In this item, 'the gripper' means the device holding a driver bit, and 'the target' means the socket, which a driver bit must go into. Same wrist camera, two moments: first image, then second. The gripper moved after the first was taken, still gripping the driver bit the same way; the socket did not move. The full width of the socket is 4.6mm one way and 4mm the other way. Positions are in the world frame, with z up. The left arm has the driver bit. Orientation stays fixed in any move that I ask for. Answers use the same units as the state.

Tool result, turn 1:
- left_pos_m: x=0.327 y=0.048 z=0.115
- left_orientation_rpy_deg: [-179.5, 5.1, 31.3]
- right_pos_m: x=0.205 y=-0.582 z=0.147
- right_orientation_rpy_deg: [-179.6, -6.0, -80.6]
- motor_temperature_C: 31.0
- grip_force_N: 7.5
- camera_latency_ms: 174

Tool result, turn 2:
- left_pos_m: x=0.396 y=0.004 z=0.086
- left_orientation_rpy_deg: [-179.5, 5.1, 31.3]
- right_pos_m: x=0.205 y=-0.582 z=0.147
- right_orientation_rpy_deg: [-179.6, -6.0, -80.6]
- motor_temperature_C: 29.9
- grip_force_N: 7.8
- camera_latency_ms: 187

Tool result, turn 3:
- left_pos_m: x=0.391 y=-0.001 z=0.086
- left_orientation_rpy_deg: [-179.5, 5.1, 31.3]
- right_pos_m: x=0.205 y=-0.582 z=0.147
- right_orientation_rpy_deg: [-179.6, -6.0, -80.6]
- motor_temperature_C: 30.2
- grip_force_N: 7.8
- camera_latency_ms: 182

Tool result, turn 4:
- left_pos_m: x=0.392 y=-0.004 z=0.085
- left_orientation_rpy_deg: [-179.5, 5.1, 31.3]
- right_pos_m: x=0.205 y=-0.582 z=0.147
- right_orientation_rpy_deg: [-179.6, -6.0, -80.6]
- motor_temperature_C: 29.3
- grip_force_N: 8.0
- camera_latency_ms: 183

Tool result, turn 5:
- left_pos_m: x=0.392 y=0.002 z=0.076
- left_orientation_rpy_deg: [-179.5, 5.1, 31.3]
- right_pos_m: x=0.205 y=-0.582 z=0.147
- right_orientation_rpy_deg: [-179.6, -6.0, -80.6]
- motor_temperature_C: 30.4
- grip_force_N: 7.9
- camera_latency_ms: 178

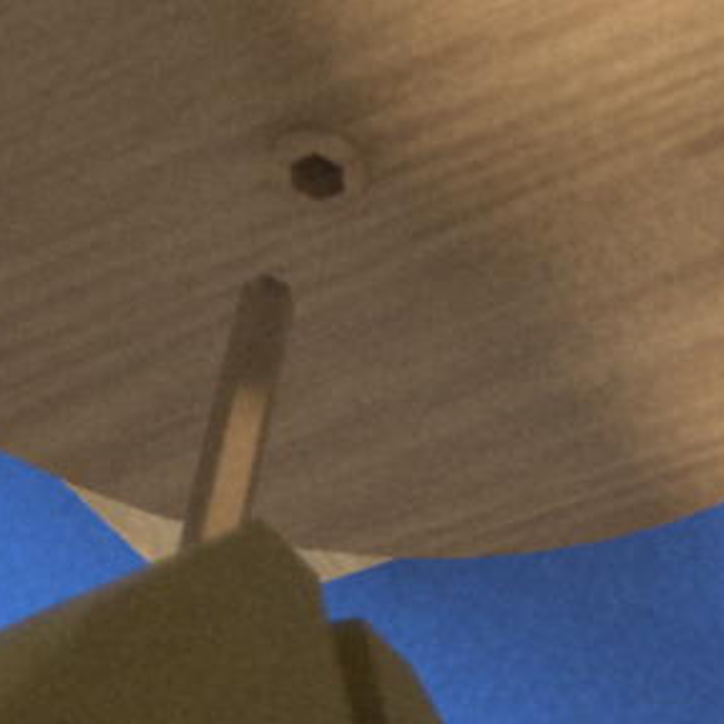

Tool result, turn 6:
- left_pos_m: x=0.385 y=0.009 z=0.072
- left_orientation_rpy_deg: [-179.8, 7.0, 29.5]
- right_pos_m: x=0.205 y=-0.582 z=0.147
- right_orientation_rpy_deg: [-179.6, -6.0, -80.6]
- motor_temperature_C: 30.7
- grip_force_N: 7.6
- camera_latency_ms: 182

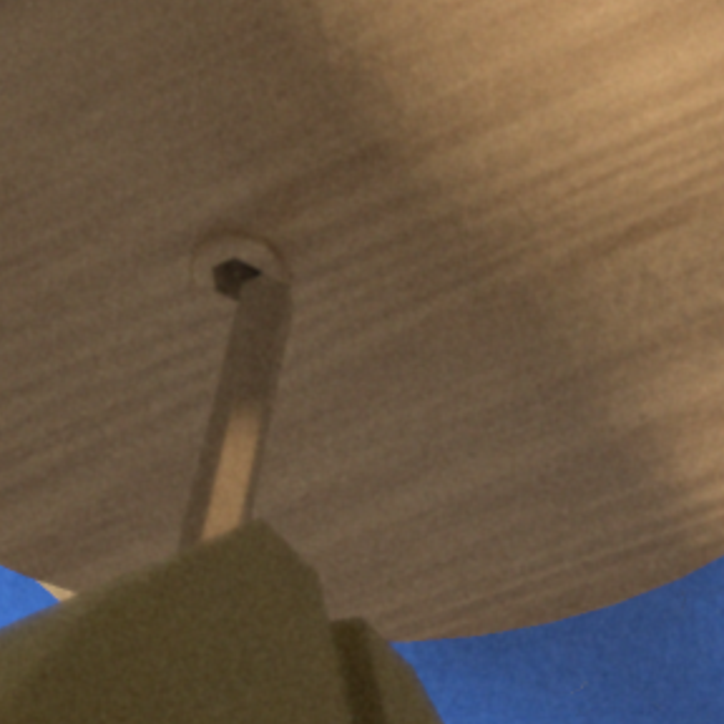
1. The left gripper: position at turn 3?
x=0.391 y=-0.001 z=0.086

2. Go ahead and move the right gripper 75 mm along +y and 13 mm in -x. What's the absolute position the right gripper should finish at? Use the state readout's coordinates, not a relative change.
x=0.192 y=-0.507 z=0.147
